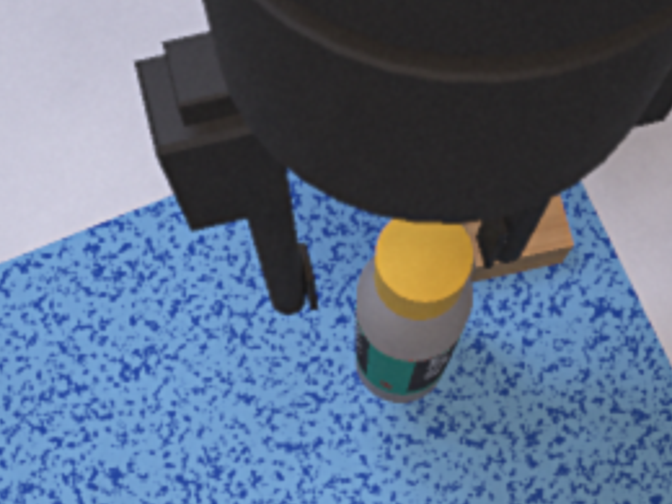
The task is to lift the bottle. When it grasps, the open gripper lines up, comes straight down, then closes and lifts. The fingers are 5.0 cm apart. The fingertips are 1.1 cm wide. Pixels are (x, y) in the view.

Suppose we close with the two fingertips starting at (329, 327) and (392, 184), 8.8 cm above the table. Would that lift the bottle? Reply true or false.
false
